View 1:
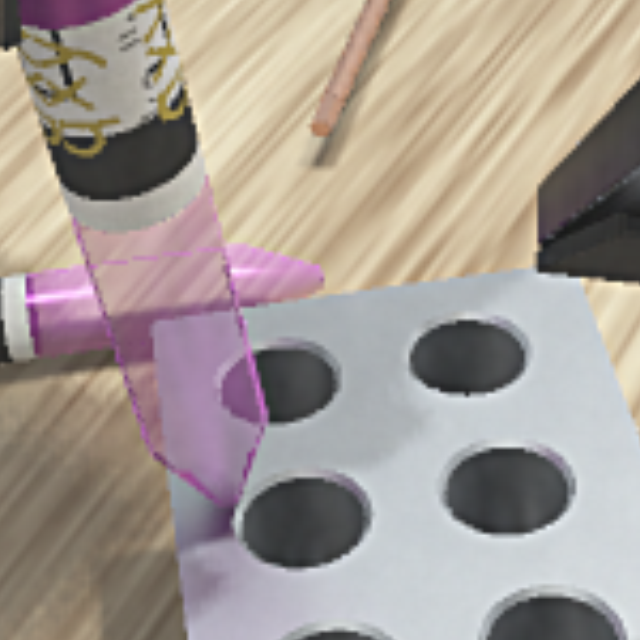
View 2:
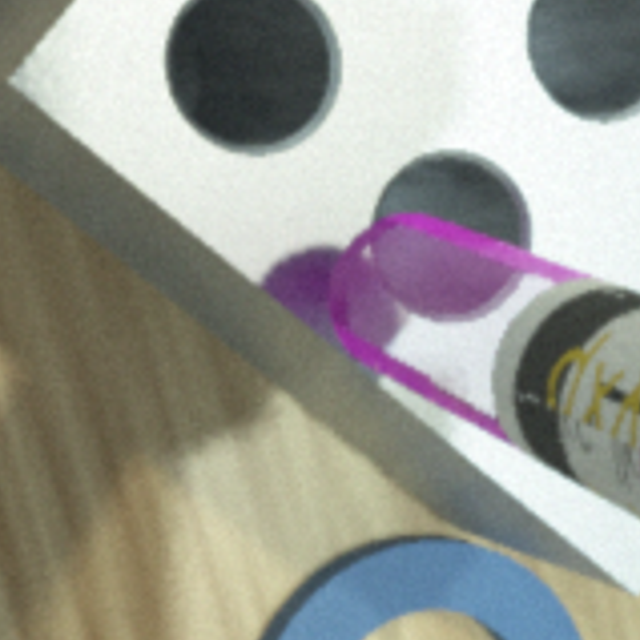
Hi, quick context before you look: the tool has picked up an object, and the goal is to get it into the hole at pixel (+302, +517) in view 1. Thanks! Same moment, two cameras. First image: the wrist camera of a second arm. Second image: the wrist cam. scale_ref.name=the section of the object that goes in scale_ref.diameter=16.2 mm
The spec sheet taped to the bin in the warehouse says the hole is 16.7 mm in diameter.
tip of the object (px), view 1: (226, 494)
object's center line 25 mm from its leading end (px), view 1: (189, 368)
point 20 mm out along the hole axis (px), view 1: (290, 407)
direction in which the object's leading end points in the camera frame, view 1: [0.04, 0.55, 0.84]
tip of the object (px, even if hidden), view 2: (358, 272)
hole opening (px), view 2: (453, 236)
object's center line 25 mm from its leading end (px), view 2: (446, 312)
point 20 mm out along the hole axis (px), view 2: (528, 242)
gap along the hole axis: 0.4 mm
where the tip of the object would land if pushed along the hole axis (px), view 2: (356, 272)
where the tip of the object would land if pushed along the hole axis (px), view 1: (227, 496)
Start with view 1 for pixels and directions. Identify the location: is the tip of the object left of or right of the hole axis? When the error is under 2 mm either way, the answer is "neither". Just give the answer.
left
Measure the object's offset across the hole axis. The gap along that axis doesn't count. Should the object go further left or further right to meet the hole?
right
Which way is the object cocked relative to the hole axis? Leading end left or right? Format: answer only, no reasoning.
right
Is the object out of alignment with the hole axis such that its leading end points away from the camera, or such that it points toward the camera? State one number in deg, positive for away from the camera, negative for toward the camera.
4.1
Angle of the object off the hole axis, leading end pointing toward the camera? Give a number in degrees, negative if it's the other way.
-4.1
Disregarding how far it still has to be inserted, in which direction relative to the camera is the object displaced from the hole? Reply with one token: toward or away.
away
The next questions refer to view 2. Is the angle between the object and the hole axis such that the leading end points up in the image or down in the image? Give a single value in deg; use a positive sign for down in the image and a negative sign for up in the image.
-6.4
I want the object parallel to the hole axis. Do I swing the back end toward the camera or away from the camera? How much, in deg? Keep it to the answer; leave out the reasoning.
0.5° toward
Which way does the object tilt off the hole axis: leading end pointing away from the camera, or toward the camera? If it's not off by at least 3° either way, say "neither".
neither
